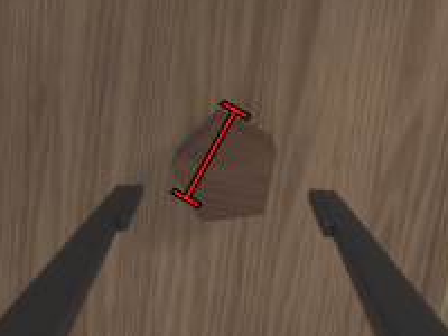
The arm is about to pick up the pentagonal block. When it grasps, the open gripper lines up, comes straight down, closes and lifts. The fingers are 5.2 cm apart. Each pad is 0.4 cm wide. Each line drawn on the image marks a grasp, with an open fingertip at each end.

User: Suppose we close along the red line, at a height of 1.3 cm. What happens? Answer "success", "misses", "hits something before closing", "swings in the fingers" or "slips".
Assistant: success
